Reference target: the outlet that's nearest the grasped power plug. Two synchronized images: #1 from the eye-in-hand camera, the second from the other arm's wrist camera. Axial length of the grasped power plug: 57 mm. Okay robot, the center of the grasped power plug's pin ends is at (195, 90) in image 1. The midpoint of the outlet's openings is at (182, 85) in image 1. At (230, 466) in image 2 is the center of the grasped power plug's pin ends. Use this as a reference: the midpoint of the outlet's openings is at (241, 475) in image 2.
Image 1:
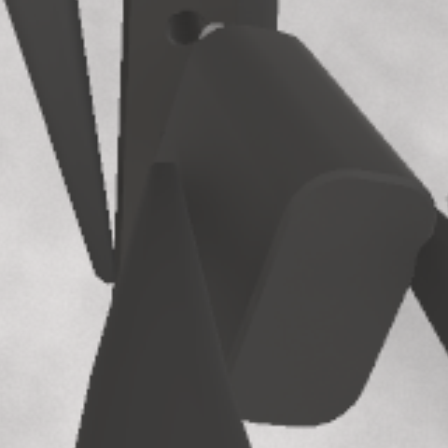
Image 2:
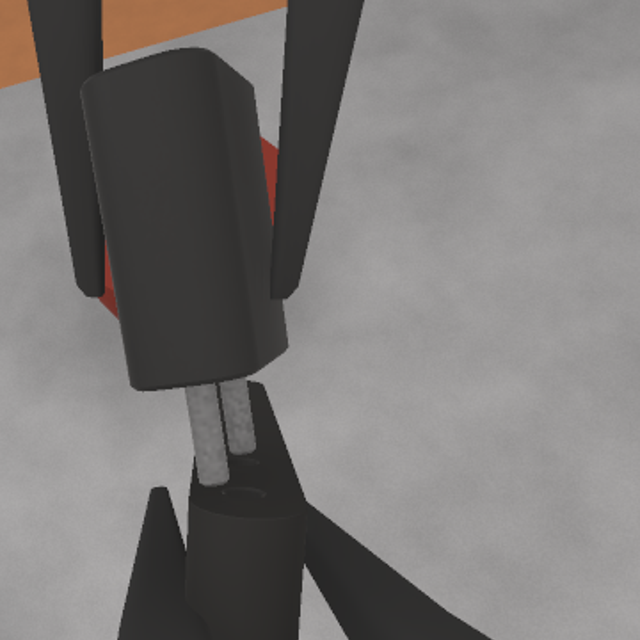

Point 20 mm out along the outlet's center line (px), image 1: (192, 145)
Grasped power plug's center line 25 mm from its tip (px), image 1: (243, 170)
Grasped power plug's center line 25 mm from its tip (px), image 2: (205, 306)
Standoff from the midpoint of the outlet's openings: 1.3 mm
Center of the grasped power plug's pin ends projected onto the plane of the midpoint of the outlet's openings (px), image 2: (229, 474)
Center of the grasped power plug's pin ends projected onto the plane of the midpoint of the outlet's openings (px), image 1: (194, 86)
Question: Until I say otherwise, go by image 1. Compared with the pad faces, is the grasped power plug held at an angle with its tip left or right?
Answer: Left
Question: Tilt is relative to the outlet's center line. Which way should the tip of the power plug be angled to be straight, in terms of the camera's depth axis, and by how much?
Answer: Away from the camera, 3°
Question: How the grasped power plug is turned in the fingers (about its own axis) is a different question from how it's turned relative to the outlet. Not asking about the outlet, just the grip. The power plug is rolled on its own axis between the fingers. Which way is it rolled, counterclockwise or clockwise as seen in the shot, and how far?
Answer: Clockwise, 14°
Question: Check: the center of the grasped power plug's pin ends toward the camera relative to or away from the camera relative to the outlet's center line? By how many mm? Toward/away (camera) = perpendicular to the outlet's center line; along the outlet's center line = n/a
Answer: 0.6 mm away
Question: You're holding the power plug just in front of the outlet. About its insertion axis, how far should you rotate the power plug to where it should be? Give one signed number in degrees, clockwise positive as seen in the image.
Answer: -14°
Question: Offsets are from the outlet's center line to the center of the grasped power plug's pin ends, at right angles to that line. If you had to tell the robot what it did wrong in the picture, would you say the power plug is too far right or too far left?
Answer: I'd say it's too far right.
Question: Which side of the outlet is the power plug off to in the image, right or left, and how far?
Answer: Right, 1.8 mm
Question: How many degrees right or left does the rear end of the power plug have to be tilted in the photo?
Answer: 11° left.
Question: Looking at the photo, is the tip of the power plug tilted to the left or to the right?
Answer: To the left.
